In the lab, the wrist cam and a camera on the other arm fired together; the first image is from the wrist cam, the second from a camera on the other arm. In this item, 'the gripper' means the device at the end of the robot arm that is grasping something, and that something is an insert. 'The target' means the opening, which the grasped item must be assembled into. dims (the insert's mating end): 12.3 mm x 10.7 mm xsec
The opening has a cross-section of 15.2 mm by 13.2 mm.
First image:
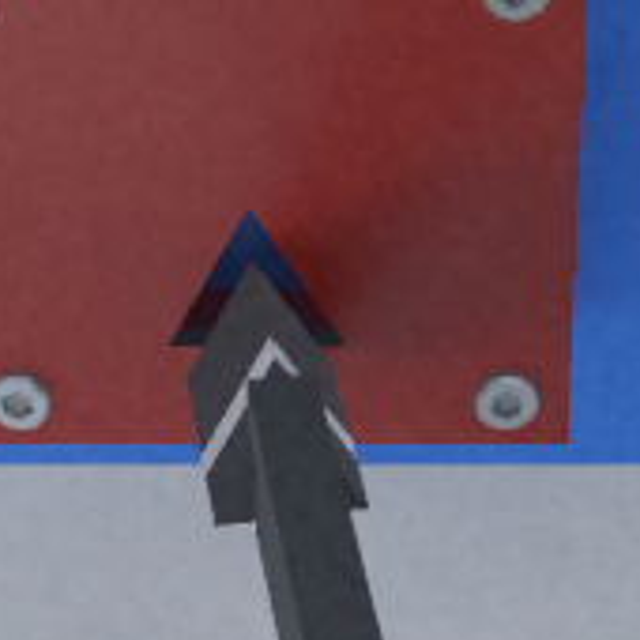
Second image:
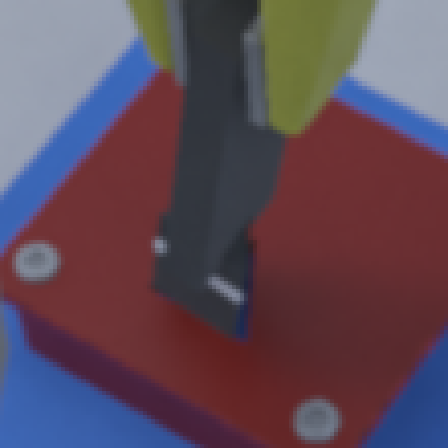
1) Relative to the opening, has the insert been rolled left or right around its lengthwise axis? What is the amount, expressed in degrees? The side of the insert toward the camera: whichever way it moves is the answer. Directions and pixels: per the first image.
0.0 degrees
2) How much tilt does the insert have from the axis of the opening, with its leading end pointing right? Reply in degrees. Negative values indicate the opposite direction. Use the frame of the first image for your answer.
-10.5
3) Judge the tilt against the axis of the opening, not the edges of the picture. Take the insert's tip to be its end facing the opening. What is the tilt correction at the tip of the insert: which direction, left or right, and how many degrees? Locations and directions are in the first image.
Right, 10.5°
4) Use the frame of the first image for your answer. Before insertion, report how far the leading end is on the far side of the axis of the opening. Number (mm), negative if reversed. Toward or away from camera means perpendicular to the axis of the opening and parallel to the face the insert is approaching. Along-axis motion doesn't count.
1.8
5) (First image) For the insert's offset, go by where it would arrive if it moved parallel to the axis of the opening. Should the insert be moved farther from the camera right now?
No
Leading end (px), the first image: (256, 331)
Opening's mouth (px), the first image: (254, 301)
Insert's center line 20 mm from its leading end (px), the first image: (289, 476)
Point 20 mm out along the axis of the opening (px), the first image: (240, 442)
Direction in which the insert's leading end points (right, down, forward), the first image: [-0.18, -0.72, 0.66]
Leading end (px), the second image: (208, 293)
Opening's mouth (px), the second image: (216, 289)
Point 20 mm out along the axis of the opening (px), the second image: (205, 200)
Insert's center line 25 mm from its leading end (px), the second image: (223, 203)
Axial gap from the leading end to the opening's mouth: 1.7 mm
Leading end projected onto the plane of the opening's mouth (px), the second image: (209, 300)
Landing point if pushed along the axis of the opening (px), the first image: (257, 320)
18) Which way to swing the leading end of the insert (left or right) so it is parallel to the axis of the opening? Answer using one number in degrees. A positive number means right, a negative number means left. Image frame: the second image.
7.1
